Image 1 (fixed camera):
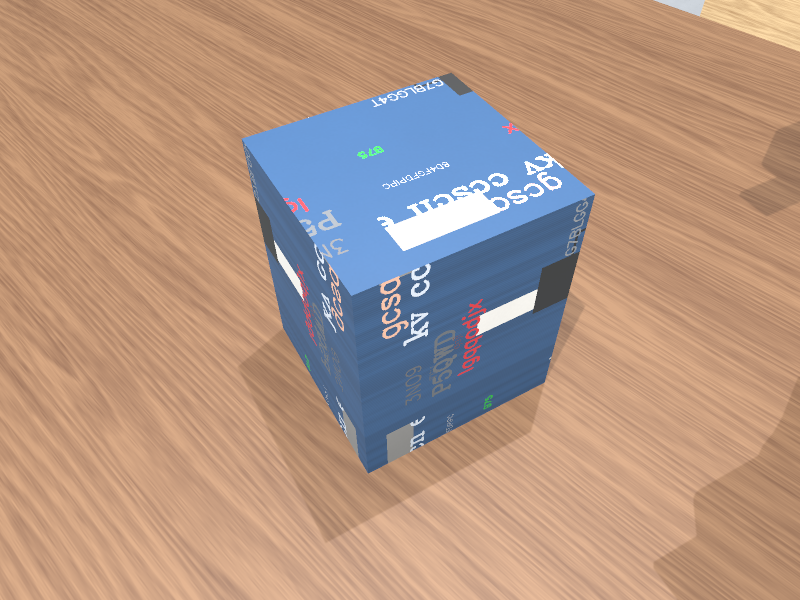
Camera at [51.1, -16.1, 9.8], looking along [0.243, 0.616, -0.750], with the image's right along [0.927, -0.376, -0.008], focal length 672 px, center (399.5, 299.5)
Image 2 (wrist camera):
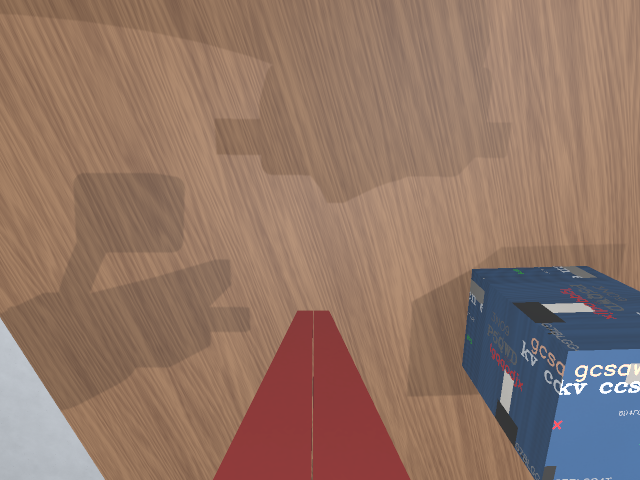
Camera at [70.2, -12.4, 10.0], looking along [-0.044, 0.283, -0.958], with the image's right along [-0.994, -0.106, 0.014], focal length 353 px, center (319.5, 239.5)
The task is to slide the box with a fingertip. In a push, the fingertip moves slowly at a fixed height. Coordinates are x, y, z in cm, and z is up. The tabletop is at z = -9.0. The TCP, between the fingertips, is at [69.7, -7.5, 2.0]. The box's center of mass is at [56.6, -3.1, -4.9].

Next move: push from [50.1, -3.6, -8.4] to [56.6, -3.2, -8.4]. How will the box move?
It slides along with almost no turn.
